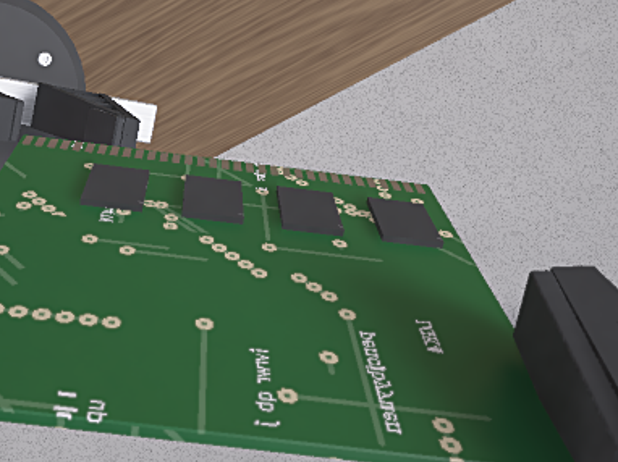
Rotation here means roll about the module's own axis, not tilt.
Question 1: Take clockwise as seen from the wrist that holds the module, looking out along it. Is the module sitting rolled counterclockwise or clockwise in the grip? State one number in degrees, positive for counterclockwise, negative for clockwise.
-10.6
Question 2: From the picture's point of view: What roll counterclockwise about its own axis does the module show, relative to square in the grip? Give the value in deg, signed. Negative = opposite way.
-10.6
